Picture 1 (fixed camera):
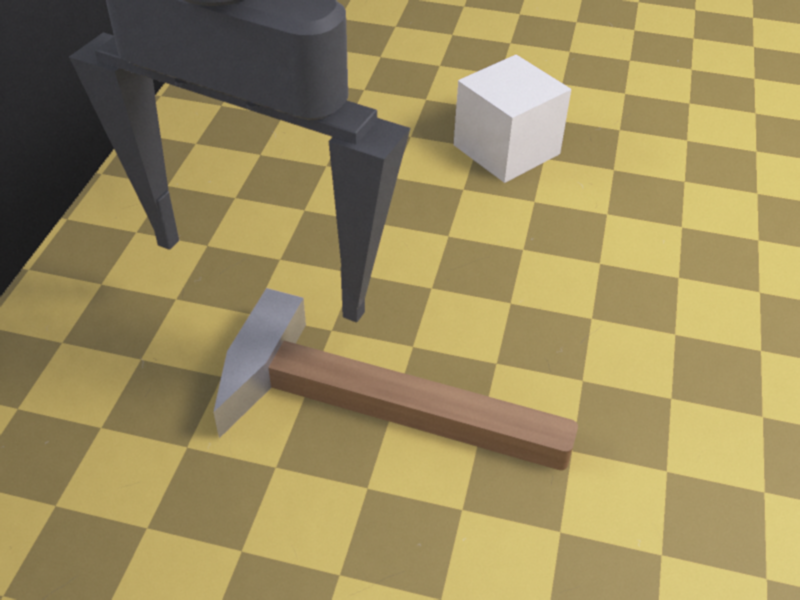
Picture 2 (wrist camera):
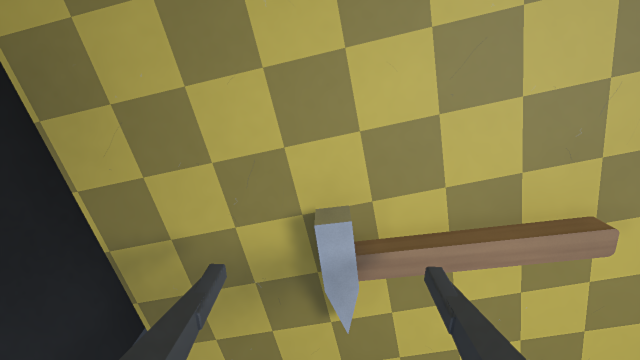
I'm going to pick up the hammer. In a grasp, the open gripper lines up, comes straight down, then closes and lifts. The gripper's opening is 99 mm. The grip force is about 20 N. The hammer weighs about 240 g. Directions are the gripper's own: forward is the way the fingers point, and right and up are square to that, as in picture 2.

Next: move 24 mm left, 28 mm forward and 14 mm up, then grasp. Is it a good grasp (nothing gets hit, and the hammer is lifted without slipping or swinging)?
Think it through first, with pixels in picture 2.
Open fingertips: (198, 219) and (370, 221)
Their height above the table: 15 mm
Way in: clear.
The fingers overlap it by 6 mm from their tips.
They only catch its edge, so the first finger pushes it aside.
Answer: No.
